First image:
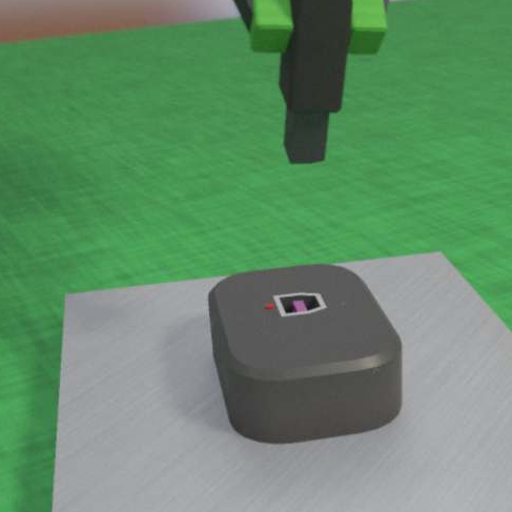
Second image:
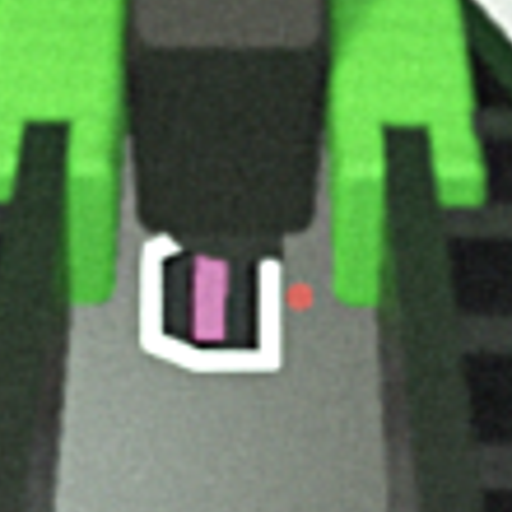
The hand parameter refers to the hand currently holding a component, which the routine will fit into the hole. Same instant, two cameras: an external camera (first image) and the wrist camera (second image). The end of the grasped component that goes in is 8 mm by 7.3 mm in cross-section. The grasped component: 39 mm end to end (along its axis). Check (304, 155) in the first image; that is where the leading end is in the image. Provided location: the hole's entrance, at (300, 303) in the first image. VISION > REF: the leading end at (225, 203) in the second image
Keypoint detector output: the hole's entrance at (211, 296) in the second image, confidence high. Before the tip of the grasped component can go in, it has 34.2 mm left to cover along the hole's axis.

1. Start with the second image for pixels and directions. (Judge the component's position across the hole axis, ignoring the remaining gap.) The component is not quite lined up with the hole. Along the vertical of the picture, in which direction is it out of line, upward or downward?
Upward
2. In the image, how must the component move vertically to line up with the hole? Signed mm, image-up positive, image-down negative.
-3.0 mm
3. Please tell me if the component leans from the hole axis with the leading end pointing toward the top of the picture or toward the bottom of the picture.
Down
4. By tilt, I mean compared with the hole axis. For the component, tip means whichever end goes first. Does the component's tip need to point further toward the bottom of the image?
No
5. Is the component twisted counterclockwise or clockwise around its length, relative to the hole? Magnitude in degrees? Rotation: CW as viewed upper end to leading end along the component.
Clockwise, 0.7 deg
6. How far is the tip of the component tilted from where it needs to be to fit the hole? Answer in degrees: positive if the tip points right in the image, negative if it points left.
+4.6°
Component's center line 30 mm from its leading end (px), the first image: (317, 7)
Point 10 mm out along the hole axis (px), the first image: (298, 261)
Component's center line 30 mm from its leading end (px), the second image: (228, 16)
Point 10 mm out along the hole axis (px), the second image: (222, 284)
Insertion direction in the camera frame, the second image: [-0.14, 0.24, 0.96]
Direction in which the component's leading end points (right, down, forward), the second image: [-0.06, 0.44, 0.90]
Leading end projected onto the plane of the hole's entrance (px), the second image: (188, 256)
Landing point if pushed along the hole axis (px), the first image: (310, 308)
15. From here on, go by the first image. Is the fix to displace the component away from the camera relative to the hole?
Yes
